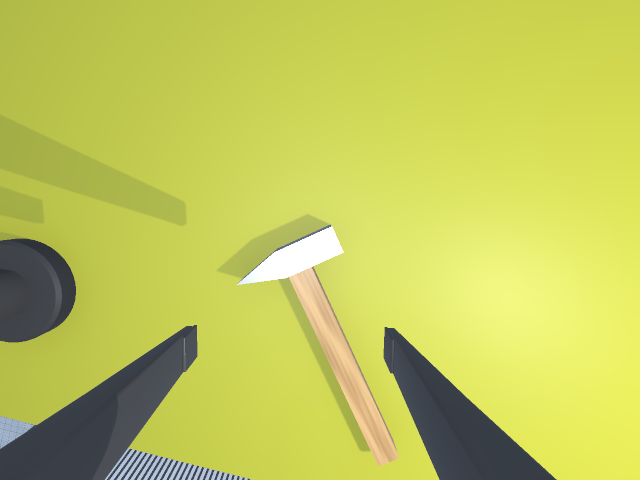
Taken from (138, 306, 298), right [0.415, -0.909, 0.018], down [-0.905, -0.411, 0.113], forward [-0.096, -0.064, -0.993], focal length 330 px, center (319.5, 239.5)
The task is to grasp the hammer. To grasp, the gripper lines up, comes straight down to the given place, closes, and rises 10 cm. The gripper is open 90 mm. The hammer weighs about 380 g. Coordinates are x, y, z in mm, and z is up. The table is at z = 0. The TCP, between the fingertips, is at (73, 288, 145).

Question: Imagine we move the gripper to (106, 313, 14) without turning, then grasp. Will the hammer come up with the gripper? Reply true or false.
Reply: false

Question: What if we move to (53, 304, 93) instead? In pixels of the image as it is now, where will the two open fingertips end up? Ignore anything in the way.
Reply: (190, 322) and (331, 324)

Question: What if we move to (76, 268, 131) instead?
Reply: (245, 337) and (414, 339)

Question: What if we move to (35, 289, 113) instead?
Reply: (191, 373) and (343, 374)

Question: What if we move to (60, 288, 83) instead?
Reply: (223, 318) and (356, 319)

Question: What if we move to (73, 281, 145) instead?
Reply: (211, 346) and (397, 348)

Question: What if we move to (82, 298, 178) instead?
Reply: (150, 344) and (388, 346)

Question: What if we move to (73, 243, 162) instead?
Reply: (280, 396) and (482, 397)

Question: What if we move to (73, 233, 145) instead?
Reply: (302, 384) and (483, 385)
